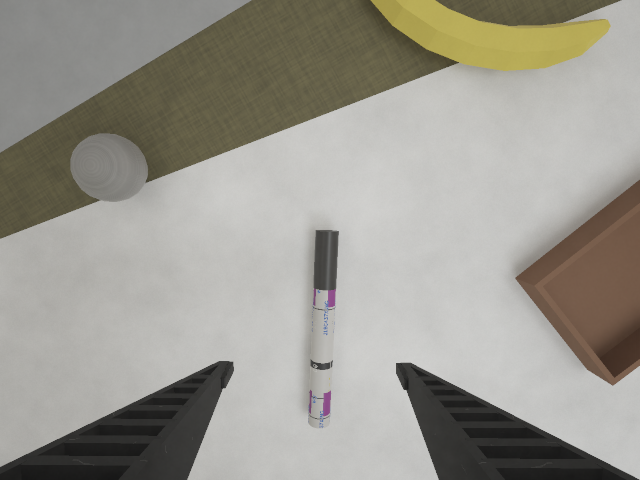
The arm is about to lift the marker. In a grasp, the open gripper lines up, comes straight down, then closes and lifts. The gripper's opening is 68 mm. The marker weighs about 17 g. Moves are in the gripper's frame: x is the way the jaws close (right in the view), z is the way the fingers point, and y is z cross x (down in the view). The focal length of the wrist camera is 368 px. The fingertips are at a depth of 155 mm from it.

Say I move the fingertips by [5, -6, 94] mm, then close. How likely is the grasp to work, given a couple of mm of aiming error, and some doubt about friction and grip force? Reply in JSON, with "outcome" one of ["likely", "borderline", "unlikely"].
{"outcome": "unlikely"}

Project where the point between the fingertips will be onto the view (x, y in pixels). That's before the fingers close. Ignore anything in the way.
[323, 295]

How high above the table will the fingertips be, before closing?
19 mm

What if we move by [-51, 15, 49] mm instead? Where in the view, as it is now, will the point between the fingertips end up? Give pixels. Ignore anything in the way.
[223, 351]

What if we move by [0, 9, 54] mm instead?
[315, 339]

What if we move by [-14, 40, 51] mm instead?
[290, 394]

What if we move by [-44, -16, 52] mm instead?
[237, 296]

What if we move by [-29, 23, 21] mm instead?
[253, 392]

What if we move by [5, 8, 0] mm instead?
[325, 386]

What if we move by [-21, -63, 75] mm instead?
[282, 210]

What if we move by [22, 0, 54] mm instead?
[353, 324]
